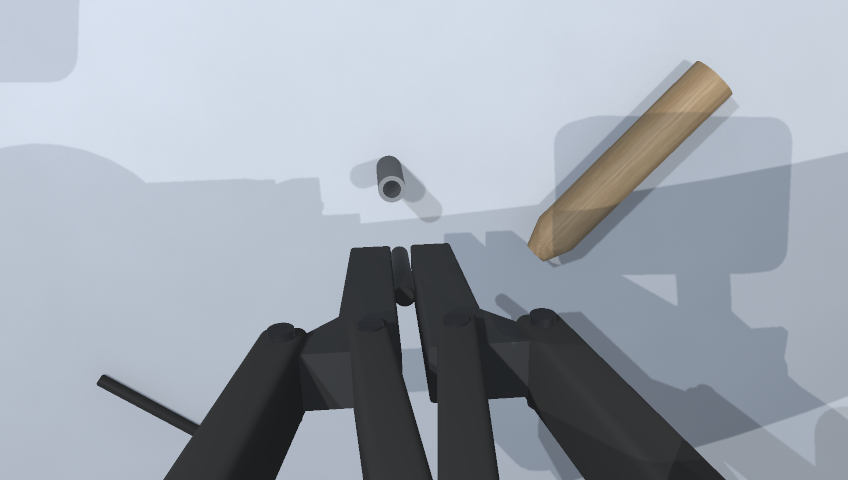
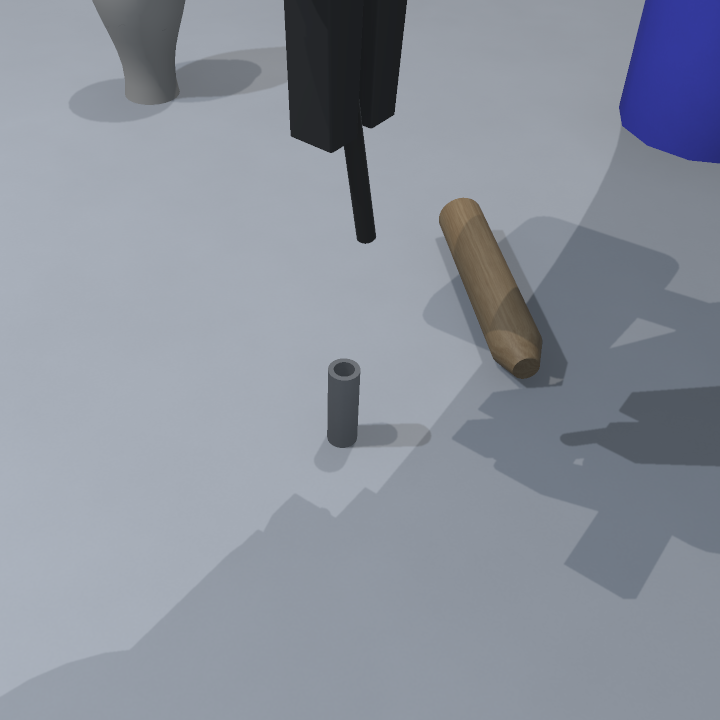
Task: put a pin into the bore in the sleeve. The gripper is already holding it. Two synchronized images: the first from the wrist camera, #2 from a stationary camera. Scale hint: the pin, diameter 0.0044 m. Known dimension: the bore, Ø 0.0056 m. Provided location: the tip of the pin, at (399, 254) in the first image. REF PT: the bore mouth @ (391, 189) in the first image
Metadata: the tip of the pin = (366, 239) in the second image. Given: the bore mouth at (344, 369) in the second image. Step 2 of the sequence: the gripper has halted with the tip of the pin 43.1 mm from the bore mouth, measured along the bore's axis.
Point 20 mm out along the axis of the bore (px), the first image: (394, 208)
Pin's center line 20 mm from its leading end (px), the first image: (401, 269)
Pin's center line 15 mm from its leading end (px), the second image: (358, 179)
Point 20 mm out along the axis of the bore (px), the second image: (346, 310)
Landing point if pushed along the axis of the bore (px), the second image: (360, 377)
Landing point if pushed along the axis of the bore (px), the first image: (392, 205)

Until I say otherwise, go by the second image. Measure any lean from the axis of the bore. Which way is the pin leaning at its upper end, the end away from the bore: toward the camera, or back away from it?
Back away from it

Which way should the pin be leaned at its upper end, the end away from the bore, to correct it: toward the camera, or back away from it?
Toward the camera

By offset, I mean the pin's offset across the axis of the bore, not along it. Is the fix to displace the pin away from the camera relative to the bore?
Yes

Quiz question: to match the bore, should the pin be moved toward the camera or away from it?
Away from it

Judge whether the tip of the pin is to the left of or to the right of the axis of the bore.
Right

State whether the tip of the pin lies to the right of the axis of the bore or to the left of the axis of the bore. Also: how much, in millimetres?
Right, 4 mm

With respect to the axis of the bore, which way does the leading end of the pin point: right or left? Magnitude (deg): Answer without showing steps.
Right, 9 degrees

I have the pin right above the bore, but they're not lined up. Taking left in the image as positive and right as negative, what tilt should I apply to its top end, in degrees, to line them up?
-9°

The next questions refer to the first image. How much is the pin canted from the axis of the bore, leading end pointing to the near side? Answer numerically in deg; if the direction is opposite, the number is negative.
-10
